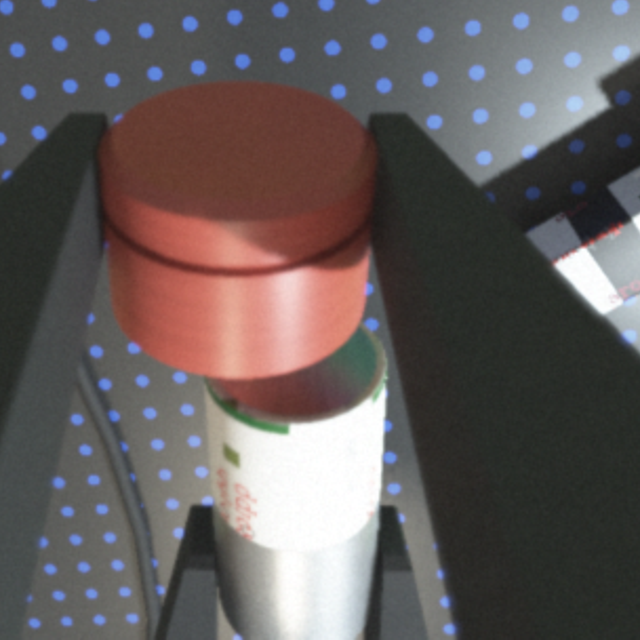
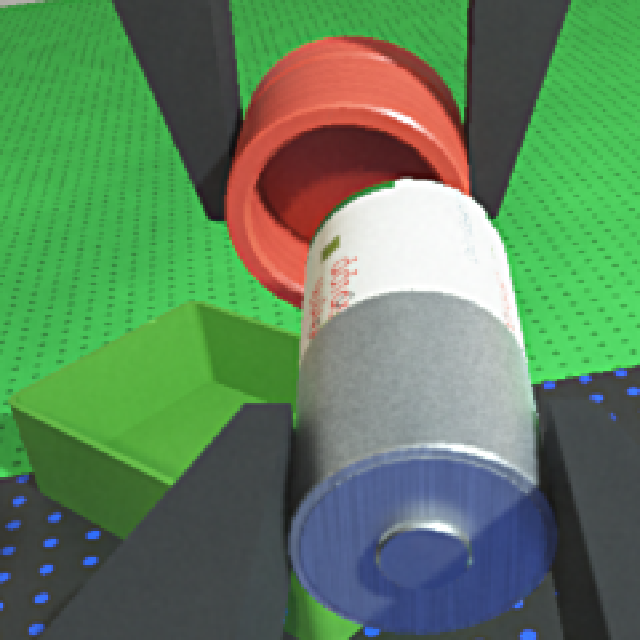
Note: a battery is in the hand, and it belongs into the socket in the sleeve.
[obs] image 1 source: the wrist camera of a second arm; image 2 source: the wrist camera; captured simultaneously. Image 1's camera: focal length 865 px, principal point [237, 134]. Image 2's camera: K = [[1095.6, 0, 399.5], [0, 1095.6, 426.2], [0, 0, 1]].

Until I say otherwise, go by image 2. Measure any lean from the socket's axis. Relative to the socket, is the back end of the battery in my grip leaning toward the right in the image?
Yes
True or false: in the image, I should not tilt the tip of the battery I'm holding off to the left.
True
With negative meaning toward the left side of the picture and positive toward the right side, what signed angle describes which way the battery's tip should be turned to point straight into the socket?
+2°
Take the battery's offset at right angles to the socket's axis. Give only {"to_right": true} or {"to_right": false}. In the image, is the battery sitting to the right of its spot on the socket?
{"to_right": true}
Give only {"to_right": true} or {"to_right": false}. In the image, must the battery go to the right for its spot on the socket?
{"to_right": false}
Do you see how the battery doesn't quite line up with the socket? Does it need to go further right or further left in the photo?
It needs to go further left.
